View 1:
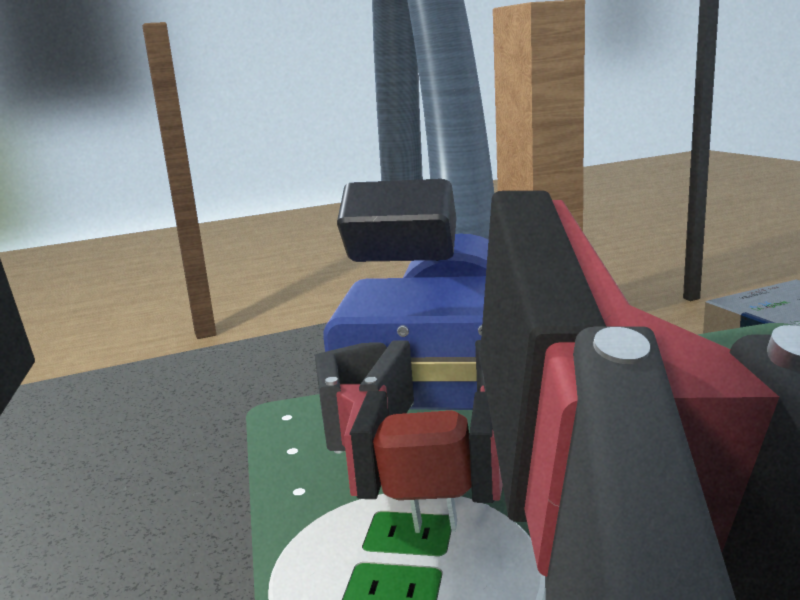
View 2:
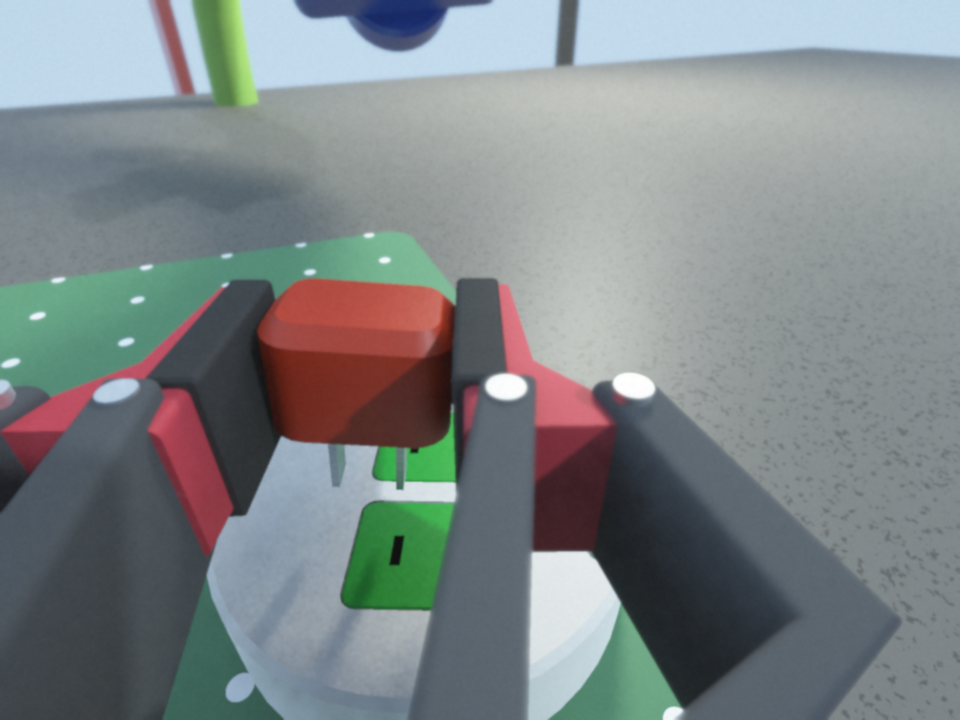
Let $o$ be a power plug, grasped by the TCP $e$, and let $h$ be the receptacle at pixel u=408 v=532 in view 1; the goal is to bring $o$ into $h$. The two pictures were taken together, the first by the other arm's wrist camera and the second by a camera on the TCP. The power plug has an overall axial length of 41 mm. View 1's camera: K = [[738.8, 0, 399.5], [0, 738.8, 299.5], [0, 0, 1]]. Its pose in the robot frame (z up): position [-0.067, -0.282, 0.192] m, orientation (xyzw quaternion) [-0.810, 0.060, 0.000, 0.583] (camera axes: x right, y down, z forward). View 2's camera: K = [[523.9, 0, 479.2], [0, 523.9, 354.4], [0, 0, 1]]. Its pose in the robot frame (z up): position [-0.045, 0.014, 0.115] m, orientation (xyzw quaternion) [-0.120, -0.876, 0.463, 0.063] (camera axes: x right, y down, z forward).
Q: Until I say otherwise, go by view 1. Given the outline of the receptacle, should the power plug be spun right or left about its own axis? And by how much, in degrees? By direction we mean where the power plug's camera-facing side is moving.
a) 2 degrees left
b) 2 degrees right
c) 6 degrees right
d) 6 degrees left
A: a
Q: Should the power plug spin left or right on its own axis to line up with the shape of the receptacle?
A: left
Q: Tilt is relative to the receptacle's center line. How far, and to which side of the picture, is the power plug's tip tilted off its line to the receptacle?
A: 5° to the right
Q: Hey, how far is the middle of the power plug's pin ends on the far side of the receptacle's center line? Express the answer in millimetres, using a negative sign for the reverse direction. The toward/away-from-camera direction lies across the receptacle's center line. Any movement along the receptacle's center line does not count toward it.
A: -12
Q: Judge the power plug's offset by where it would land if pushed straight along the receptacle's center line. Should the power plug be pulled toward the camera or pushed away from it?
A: pushed
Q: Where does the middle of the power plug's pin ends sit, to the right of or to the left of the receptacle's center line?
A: right
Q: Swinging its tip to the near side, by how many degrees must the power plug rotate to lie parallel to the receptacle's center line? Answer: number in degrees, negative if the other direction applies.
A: -1
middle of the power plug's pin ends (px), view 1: [436, 527]
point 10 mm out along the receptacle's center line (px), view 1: [407, 509]
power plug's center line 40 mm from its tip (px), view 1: [419, 425]
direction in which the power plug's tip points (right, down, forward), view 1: [0.16, 0.94, 0.30]
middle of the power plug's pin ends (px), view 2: [370, 477]
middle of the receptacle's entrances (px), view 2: [428, 550]
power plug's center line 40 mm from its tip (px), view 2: [363, 308]
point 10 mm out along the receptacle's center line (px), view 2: [425, 518]
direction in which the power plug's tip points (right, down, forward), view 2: [-0.09, 0.82, 0.56]
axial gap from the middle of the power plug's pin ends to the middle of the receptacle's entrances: 10 mm
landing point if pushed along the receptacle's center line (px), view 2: [376, 510]
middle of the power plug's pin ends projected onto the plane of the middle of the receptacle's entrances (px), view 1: [438, 551]
